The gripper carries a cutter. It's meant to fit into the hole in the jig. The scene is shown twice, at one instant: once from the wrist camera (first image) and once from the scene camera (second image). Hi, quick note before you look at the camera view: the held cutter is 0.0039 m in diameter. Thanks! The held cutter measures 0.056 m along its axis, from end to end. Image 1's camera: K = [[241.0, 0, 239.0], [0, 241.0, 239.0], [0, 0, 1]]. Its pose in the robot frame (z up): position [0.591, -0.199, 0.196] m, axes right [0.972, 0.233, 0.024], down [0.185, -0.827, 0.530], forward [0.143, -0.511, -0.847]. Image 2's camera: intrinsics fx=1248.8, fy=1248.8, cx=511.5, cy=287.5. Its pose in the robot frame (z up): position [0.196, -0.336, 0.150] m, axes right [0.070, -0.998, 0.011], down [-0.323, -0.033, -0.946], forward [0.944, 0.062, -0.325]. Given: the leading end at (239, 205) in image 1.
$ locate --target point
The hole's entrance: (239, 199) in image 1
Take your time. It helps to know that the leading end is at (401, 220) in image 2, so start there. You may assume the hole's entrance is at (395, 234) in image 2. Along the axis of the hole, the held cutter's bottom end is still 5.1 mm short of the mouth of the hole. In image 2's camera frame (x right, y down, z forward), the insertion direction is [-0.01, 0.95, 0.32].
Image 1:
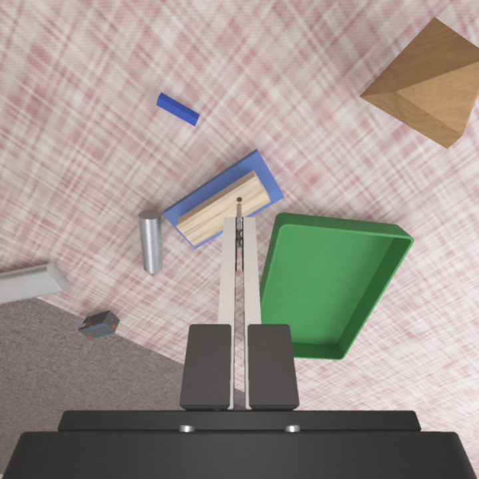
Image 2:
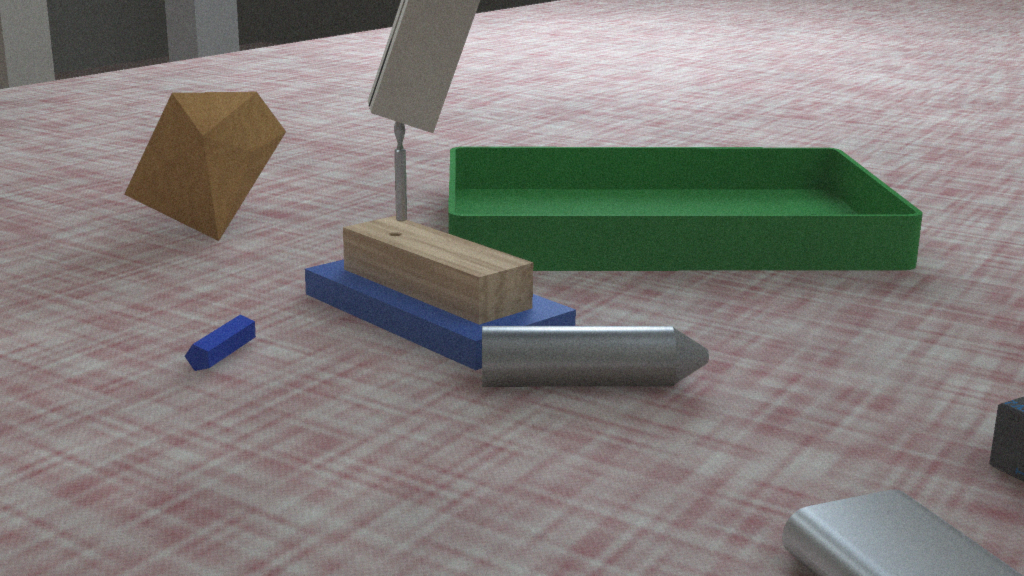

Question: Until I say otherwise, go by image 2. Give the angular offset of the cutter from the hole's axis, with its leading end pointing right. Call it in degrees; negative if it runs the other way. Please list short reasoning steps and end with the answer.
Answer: Leading end at (401, 220)
30 mm back along its center line: (399, 135)
If it were straight, that would be at (400, 135)
The difference has a component of 0.4 px left
At about 2.95 px/mm, that's 0.4 / 2.95 = 0.1 mm
Its back end leans asin(0.1 / 30) = 0° that way
Answer: 0
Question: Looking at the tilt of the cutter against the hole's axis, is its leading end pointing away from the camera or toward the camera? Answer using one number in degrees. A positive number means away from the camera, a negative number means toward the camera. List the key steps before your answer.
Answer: If it were straight, the cutter would be seen about 74° from end-on
It's seen about 73° from end-on
Its back end leans 74 - 73 = 1° toward the camera, so its leading end points away from the camera
Answer: 1
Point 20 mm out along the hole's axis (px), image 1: (239, 211)
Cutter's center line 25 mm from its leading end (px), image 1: (239, 220)
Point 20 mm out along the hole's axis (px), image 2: (394, 178)
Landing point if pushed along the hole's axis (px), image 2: (401, 234)
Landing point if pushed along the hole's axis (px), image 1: (239, 202)
